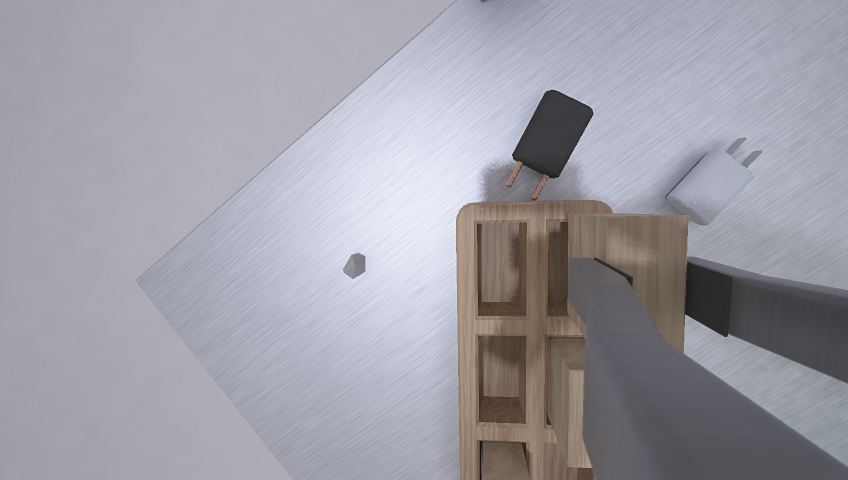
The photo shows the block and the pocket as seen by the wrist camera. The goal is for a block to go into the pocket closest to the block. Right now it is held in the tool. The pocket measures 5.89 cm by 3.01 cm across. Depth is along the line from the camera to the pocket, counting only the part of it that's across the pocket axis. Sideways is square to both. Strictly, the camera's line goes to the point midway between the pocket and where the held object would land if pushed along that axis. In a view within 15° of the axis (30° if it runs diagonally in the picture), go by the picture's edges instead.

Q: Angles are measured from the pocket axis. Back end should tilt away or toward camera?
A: away
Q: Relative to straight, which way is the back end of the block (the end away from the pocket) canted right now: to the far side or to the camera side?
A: Camera side
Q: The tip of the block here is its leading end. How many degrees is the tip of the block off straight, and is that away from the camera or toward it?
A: 5.4°, away from the camera
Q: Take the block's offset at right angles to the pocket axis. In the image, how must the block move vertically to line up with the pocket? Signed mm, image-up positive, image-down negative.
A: -8.4 mm
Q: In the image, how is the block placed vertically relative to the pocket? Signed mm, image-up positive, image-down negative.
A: +8.4 mm
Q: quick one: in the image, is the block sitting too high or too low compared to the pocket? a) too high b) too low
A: a
